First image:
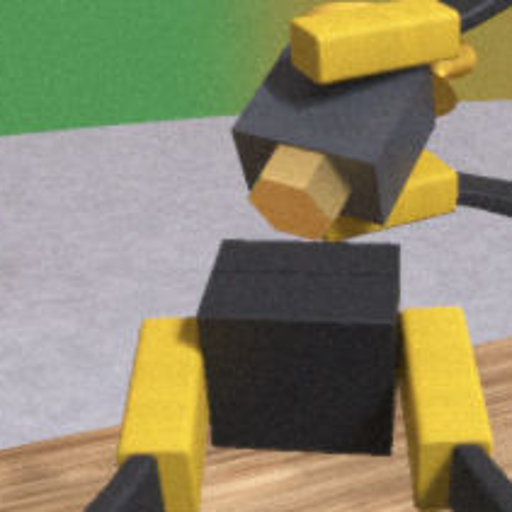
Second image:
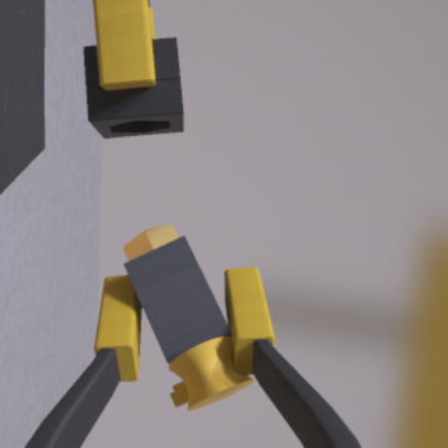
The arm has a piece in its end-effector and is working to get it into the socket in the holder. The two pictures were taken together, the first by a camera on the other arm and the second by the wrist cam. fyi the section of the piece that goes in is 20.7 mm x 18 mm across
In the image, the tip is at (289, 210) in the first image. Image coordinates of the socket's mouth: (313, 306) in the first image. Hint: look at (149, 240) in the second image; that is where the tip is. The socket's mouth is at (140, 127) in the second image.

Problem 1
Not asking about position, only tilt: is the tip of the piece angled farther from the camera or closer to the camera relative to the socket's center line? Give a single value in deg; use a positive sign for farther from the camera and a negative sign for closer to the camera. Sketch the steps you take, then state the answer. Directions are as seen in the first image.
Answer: Tip at (289, 210)
30 mm back along its center line: (345, 114)
If it were straight, that would be at (304, 148)
The difference has a component of 49.9 px closer to the camera
At about 3.89 px/mm, that's 49.9 / 3.89 = 12.8 mm
Its rear end leans asin(12.8 / 30) = 25° that way, so its tip points farther from the camera
Answer: 25

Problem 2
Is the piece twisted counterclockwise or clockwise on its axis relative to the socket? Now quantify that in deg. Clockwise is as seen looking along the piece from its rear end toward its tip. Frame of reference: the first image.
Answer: 0 degrees

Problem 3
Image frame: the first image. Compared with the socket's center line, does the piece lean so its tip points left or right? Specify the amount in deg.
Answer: left, 14 degrees
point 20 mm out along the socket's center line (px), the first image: (324, 249)
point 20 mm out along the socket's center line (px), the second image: (144, 189)
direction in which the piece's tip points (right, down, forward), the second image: [-0.38, -0.88, 0.28]
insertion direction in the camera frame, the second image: [-0.07, -0.99, -0.11]
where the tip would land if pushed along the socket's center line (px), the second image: (141, 132)
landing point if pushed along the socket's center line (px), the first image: (263, 306)

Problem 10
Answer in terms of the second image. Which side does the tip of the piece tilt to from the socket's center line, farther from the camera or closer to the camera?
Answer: farther
